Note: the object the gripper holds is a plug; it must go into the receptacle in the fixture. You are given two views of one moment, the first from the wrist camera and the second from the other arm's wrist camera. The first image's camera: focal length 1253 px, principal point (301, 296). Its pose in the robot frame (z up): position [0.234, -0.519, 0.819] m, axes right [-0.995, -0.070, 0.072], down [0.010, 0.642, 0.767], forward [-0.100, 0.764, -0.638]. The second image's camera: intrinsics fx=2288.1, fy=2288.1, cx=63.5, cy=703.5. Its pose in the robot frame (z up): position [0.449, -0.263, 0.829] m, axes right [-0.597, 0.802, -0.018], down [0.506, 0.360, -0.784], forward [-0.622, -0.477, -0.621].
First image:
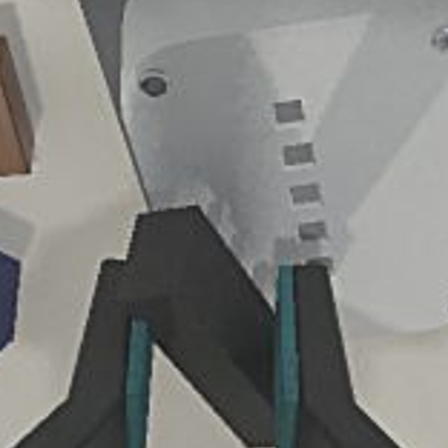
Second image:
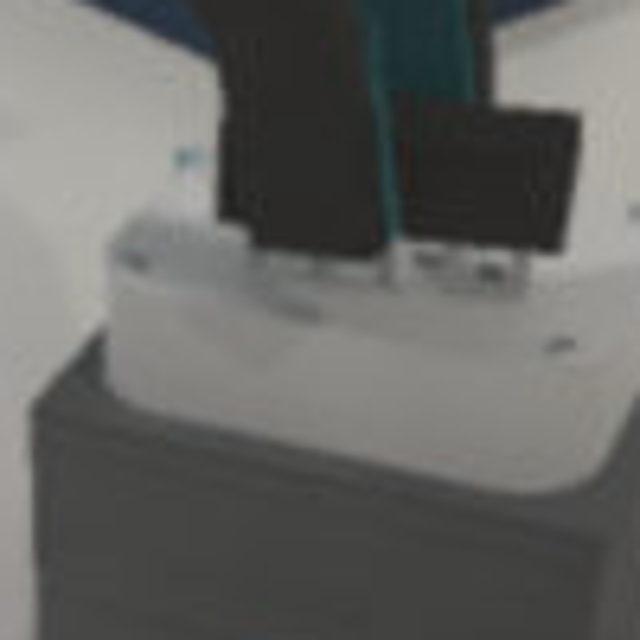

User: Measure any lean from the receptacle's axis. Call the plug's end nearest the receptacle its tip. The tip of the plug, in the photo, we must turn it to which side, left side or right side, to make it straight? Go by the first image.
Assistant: left

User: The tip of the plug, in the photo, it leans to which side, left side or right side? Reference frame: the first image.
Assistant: right

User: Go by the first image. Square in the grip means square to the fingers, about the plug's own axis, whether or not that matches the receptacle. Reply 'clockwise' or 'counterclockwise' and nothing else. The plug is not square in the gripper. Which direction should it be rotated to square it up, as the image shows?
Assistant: clockwise

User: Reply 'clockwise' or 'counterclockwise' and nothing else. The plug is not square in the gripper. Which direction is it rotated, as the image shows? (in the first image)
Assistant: counterclockwise

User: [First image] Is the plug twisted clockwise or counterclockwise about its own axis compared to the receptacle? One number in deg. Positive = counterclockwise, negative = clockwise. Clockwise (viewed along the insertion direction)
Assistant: 14

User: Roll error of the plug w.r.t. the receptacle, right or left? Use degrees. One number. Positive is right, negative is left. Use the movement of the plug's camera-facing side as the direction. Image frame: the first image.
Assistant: -14

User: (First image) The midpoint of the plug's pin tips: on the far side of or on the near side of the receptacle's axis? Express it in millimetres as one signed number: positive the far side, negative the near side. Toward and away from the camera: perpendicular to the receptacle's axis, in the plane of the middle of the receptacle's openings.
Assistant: 6.4

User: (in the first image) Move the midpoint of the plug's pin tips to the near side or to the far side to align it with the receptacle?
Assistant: Near side

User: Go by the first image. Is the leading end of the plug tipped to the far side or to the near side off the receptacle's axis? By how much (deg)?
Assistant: 6 degrees to the near side
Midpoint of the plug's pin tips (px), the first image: (242, 238)
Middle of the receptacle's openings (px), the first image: (304, 196)
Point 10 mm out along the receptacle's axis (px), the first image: (310, 248)
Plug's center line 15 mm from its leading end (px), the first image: (226, 323)
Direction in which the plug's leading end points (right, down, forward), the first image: [0.13, -0.83, 0.54]
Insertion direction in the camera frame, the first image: [-0.07, -0.77, 0.64]
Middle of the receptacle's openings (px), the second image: (367, 247)
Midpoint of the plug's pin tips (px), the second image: (384, 280)
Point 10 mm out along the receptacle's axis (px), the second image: (372, 174)
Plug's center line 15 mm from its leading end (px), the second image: (394, 182)
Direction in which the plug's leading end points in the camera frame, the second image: [0.03, 0.62, 0.78]
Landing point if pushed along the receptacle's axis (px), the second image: (383, 290)
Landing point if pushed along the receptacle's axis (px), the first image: (242, 231)

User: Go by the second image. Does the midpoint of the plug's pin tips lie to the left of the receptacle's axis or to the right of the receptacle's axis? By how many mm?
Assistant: 2.3 mm right

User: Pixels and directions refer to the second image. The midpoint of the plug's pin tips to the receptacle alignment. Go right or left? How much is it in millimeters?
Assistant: 2.3 mm left
